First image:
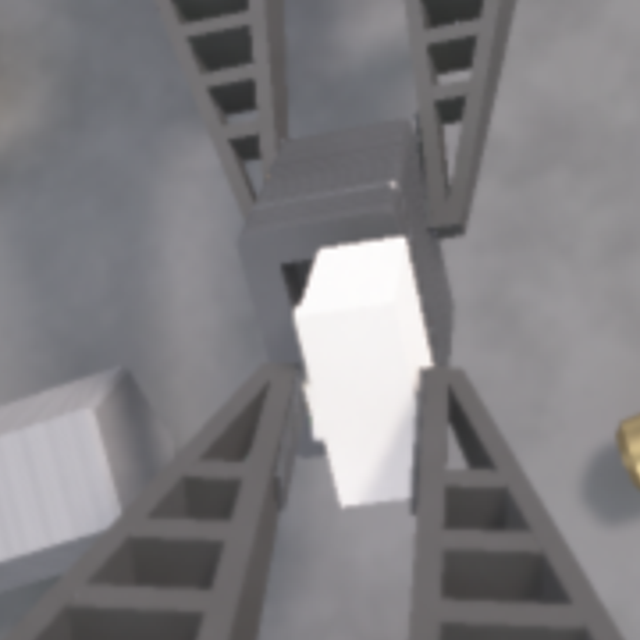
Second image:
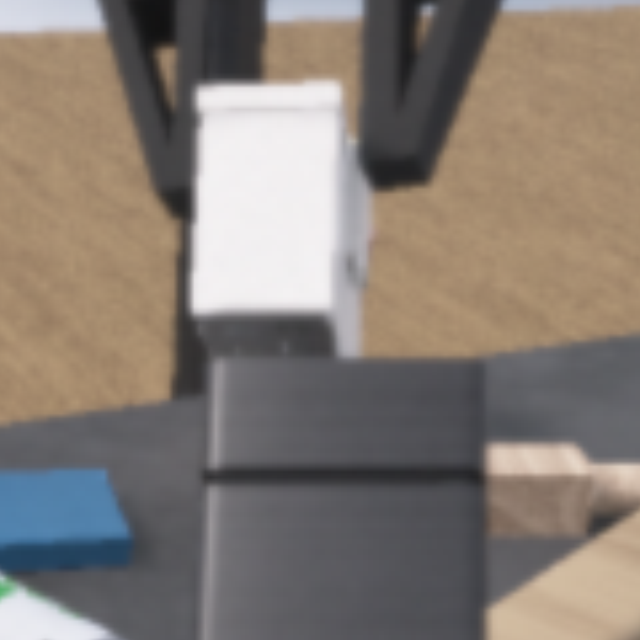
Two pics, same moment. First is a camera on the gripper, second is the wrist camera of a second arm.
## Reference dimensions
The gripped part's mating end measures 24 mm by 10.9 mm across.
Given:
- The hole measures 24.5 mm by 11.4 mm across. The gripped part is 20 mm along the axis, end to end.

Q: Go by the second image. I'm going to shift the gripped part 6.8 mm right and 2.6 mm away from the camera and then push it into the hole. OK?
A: Yes. It's already straight, so go ahead.

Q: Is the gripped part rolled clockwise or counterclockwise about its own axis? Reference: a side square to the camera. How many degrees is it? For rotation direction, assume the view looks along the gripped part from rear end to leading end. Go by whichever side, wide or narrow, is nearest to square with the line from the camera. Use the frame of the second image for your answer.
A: Clockwise, 8 degrees

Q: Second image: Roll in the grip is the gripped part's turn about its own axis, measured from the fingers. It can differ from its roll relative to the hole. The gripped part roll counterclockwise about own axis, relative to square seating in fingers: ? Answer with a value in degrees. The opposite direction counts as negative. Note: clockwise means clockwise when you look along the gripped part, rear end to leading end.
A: 11
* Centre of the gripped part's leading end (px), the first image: (381, 327)
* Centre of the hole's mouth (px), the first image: (342, 339)
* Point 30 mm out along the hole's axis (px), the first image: (312, 465)
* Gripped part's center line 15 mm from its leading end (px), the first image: (370, 386)
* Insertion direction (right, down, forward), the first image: [0.10, -0.34, 0.93]
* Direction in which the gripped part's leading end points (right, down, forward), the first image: [0.10, -0.34, 0.93]
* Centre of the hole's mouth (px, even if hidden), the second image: (358, 440)
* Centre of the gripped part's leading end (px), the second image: (279, 371)
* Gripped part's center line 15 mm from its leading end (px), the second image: (285, 210)
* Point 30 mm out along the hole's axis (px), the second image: (366, 125)
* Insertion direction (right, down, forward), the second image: [-0.02, 0.94, -0.34]
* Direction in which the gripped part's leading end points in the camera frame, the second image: [-0.02, 0.94, -0.34]
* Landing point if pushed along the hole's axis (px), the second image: (277, 426)
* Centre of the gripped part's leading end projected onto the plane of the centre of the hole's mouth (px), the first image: (384, 310)

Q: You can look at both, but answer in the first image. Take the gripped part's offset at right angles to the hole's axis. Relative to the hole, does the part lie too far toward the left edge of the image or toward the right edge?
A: It lies too far toward the right edge.
